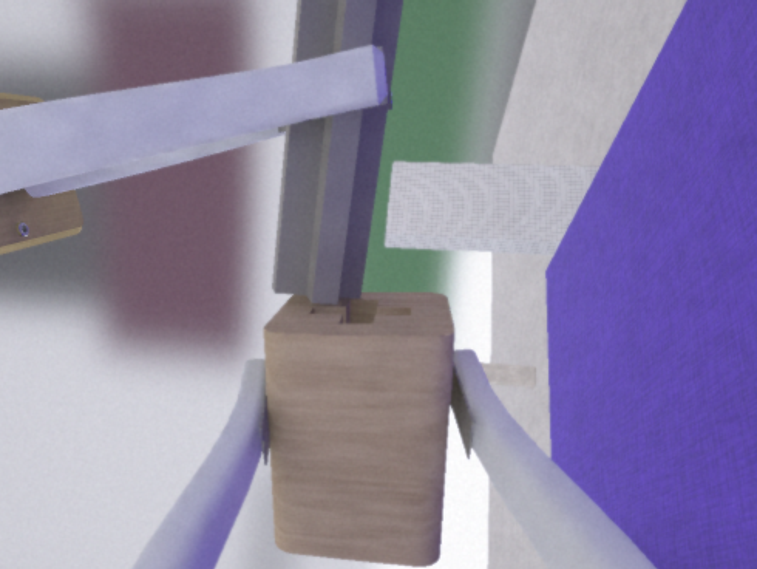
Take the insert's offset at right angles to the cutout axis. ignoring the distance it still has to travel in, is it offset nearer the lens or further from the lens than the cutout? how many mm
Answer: further from the lens, 13.9 mm

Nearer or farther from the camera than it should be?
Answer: farther

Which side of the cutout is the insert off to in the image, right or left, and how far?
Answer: Left, 11.9 mm

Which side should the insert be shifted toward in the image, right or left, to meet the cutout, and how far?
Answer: Right, 11.9 mm

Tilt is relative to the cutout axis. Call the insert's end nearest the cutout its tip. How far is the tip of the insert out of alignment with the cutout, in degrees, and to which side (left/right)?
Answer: 8 degrees, left
